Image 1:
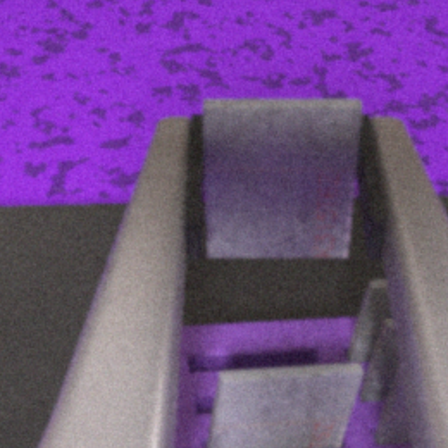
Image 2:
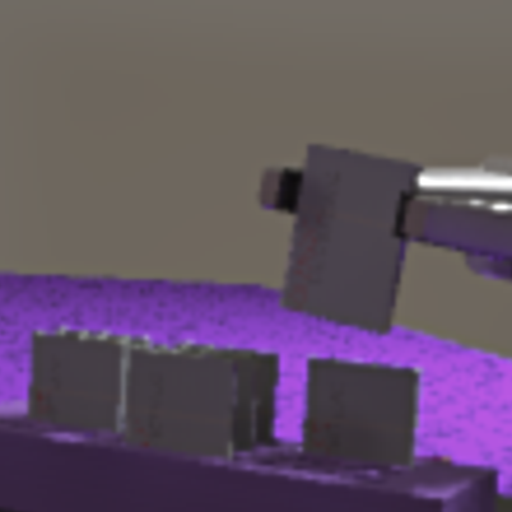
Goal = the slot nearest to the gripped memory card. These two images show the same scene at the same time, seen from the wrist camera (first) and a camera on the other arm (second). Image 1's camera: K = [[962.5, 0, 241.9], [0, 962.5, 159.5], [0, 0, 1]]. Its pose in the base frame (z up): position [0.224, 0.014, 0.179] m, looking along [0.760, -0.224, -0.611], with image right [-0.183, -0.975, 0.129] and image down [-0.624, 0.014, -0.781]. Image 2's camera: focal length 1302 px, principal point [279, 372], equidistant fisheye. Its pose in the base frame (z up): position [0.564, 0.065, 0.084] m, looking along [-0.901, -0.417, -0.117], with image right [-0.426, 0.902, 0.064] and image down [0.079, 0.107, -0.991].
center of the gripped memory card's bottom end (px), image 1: [277, 253]
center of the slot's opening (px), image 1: [254, 359]
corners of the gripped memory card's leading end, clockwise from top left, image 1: [207, 249], [346, 249], [347, 258], [207, 258]
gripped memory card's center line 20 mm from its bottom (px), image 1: [280, 163]
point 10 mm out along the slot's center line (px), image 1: [261, 323]
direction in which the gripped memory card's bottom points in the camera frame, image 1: [0.00, 0.78, 0.63]
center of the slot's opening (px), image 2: [320, 470]
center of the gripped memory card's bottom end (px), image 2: [332, 321]
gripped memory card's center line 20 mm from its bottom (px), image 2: [352, 216]
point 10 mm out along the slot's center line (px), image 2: [324, 418]
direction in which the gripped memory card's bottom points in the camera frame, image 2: [-0.18, 0.97, 0.17]
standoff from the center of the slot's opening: 28.5 mm
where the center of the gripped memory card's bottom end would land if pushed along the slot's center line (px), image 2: [322, 470]
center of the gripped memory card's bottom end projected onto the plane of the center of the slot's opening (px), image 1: [254, 361]

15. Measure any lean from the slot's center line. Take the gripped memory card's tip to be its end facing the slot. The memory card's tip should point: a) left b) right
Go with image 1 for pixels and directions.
a

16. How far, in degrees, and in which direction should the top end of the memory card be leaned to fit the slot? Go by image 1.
7° to the right

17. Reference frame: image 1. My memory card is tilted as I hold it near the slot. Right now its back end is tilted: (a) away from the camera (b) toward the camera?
b

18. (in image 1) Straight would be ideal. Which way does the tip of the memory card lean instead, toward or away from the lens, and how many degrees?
Away from the lens, 2°

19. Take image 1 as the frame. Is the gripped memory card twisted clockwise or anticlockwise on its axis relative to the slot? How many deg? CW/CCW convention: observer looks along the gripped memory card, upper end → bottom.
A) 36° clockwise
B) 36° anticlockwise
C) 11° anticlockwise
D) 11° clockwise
D

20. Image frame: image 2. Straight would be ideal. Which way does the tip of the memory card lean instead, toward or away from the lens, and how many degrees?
Away from the lens, 3°
